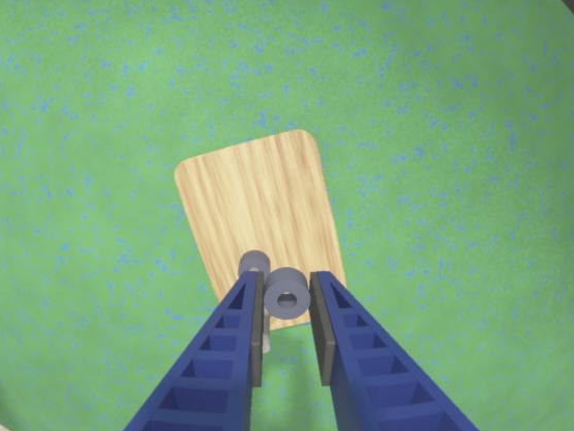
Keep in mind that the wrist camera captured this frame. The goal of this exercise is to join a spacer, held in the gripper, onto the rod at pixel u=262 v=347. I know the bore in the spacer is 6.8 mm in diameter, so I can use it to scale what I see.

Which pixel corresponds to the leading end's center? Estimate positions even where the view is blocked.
(286, 285)
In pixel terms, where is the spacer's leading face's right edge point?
(307, 285)
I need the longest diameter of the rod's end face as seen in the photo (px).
14 px
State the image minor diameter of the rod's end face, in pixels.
10 px
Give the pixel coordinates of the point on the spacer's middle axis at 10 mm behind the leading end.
(287, 300)
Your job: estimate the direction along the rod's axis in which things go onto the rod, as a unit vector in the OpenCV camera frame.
[0.00, -0.33, 0.94]
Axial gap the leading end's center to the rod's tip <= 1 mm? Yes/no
No
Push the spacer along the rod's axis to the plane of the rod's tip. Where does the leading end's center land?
(285, 280)
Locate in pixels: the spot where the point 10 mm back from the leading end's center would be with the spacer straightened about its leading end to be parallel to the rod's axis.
(287, 300)
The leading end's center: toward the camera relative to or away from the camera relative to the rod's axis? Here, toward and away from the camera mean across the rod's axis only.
Toward
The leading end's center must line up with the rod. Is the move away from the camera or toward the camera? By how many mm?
Away, 33.4 mm
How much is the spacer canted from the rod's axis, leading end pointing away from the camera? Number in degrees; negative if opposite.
0
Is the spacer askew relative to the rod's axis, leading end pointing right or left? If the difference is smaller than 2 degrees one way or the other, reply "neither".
neither
